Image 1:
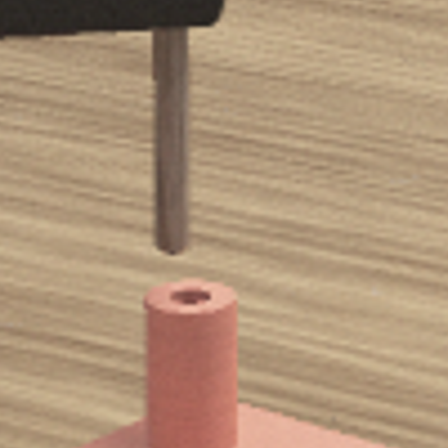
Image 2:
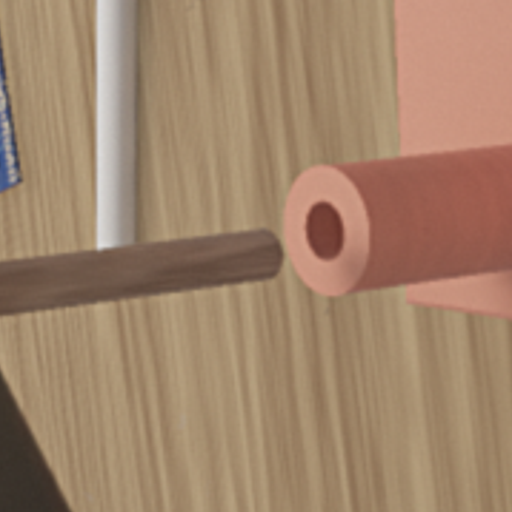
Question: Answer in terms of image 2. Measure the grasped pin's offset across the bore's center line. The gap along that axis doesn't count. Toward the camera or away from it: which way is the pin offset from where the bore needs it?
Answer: Toward
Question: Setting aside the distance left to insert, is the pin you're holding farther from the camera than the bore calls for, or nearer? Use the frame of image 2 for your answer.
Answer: Nearer
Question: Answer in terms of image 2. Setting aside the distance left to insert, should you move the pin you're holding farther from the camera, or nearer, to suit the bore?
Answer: Farther
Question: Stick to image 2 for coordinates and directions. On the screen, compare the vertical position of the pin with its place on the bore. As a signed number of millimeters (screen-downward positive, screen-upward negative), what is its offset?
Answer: +1.4 mm
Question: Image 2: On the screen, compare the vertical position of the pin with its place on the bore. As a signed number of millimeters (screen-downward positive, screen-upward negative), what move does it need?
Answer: -1.4 mm
